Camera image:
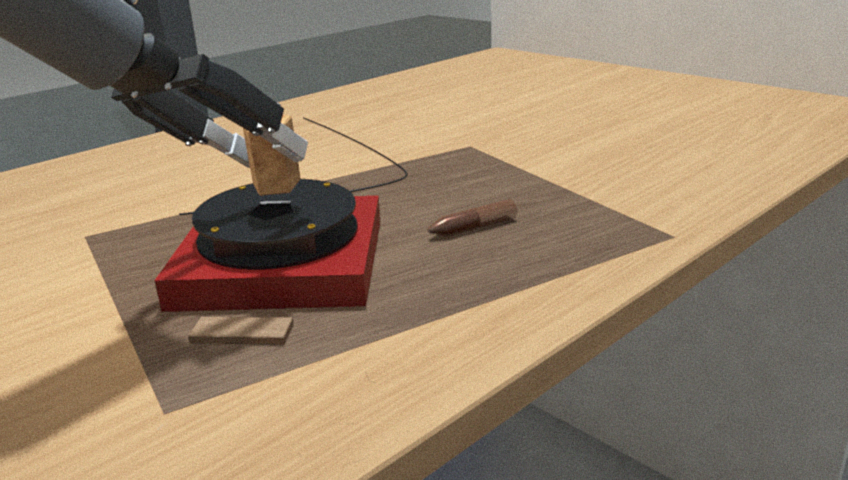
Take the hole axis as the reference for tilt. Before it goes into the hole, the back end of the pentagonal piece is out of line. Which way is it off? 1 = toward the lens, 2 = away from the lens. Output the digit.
1
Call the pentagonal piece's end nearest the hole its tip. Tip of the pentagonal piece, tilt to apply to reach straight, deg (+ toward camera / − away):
6.0°
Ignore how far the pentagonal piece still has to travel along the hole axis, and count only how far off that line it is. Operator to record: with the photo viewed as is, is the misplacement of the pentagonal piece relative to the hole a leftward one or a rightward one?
Rightward
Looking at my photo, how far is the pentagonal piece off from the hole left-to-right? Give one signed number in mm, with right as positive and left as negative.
+7 mm
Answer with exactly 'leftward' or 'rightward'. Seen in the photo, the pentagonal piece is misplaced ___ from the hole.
rightward
